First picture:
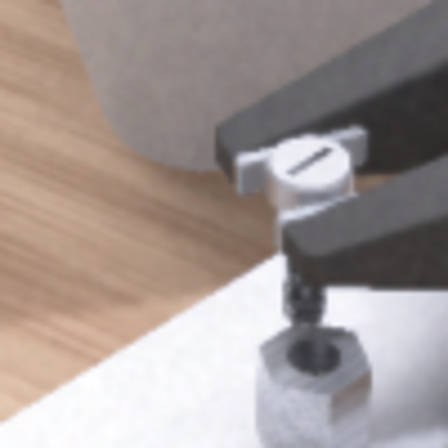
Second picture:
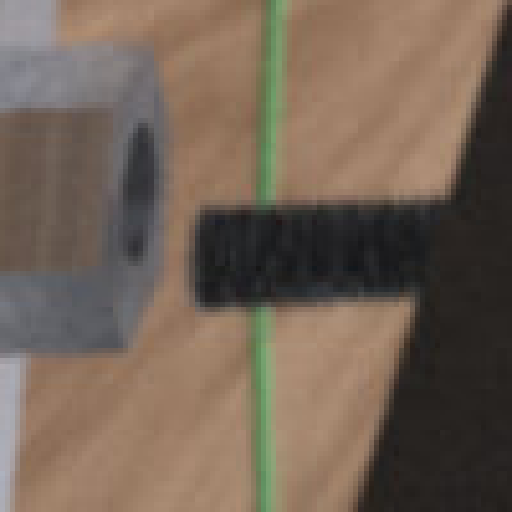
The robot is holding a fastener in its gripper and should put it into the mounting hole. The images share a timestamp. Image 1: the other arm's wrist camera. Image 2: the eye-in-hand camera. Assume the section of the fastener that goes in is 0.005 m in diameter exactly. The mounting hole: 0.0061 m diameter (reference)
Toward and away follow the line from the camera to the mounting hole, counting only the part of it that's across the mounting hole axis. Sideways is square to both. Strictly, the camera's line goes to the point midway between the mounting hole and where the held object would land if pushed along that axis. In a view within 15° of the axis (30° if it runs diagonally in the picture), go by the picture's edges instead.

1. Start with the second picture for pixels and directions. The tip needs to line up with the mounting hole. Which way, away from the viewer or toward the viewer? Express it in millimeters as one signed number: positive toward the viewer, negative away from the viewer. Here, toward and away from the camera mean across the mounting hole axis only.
4
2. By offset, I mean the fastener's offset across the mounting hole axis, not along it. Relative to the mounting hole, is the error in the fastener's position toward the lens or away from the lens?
Away from the lens
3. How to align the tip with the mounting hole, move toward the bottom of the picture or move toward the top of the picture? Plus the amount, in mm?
up, 3 mm
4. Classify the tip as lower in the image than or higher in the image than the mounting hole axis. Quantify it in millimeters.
lower, 3 mm
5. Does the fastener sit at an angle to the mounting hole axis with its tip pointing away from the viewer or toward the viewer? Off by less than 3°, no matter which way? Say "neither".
neither
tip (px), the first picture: (303, 313)
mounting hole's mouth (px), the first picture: (314, 356)
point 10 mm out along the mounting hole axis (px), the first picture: (317, 288)
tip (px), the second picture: (198, 258)
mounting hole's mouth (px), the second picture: (139, 192)
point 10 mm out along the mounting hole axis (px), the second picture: (350, 185)
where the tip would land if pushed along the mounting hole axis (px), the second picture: (157, 259)
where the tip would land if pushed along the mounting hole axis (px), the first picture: (303, 327)
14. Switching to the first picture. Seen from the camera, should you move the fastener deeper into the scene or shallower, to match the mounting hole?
Shallower
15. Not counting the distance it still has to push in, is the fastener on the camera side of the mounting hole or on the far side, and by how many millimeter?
On the far side, 5 mm.
